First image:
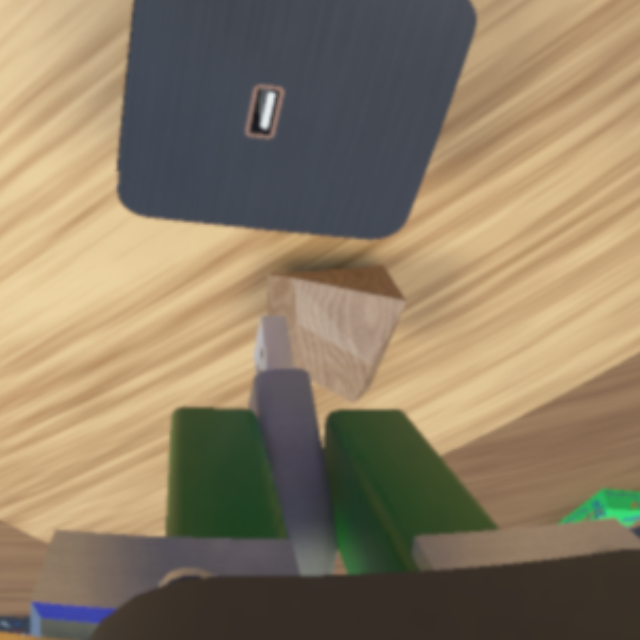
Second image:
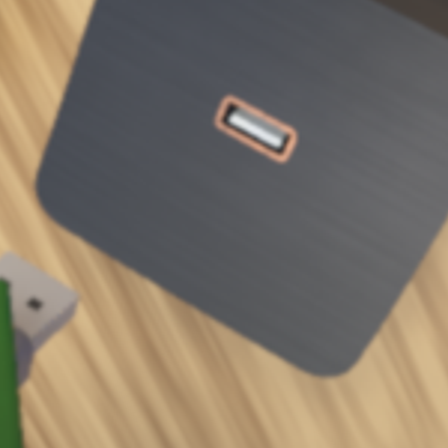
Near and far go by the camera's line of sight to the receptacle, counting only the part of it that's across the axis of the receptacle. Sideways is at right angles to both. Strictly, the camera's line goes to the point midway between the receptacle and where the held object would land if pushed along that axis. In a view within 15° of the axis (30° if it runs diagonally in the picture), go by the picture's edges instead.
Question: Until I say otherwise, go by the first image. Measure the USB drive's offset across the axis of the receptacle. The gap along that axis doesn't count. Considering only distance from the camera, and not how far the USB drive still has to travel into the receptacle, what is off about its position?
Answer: It is too far from the camera

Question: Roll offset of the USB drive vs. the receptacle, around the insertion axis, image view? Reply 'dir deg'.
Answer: ccw 5

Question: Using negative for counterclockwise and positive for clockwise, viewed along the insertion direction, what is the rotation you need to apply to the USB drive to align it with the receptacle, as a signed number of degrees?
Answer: +5°

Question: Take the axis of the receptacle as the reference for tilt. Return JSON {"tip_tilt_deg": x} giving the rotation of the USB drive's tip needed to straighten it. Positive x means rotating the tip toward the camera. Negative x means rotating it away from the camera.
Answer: {"tip_tilt_deg": -5}

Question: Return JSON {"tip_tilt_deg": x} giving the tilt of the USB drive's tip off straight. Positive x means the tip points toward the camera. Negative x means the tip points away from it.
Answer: {"tip_tilt_deg": 5}

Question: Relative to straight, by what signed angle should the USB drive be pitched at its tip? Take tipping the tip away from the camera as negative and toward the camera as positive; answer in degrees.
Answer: -5°

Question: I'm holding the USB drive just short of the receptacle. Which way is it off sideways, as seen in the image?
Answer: Left.

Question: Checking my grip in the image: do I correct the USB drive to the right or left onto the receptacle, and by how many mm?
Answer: Right, 2.5 mm

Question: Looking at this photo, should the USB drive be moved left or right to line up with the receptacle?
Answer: It should be moved right.

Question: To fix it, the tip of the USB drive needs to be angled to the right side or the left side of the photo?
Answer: It needs to be angled to the right side.
